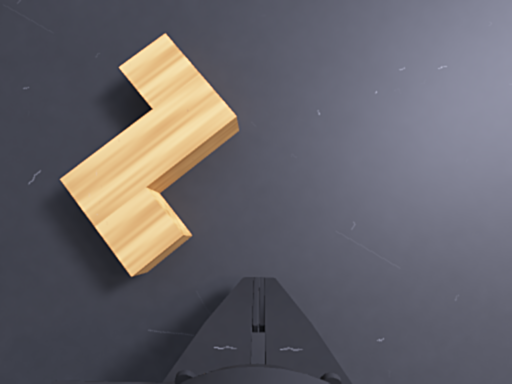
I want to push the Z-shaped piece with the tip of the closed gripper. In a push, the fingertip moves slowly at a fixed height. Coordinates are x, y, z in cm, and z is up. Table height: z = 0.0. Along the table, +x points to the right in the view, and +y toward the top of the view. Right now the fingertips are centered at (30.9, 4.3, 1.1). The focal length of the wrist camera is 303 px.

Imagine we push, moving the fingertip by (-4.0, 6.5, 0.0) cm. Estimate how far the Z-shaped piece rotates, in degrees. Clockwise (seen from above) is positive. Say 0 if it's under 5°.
-9
